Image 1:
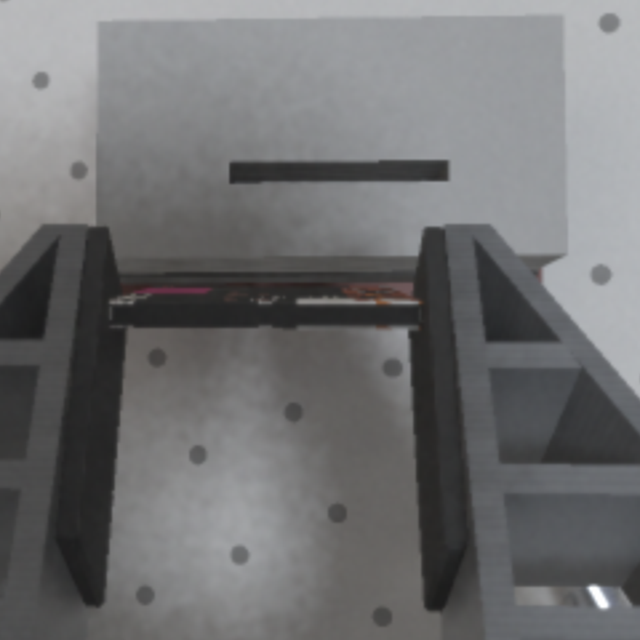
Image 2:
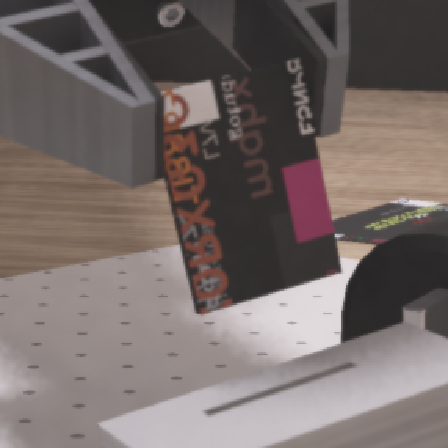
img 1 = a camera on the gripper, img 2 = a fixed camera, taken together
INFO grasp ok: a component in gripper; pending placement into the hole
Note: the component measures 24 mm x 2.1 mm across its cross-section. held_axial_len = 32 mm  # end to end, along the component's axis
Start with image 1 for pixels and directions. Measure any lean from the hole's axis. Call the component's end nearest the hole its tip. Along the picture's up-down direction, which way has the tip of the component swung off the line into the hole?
Upward
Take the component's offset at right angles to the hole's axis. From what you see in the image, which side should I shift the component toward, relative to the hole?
The right
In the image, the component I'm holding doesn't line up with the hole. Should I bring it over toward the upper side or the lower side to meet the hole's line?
upper
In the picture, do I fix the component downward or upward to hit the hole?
Fix it upward in the picture.
